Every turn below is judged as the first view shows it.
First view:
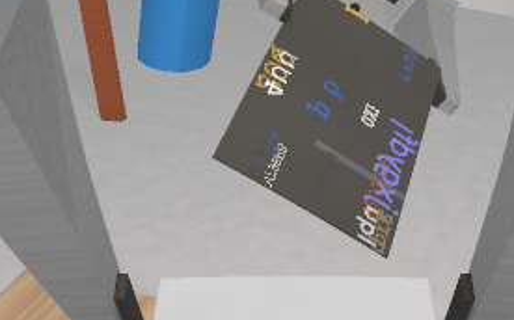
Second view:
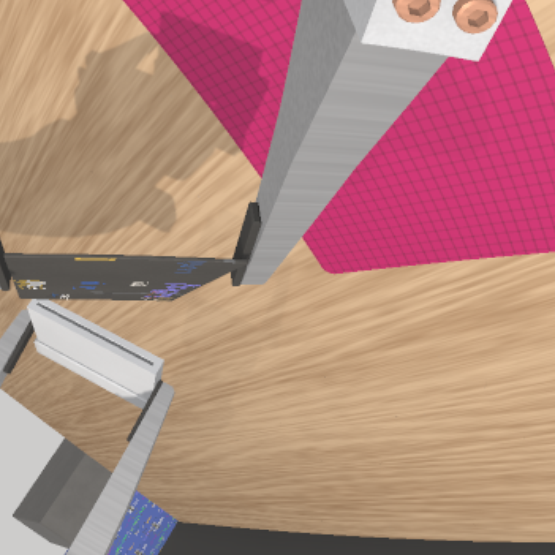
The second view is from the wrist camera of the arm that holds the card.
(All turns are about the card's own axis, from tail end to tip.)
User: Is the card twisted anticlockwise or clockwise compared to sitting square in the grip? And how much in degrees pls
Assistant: Anticlockwise, 1.3°
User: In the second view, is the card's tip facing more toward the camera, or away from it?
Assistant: Away
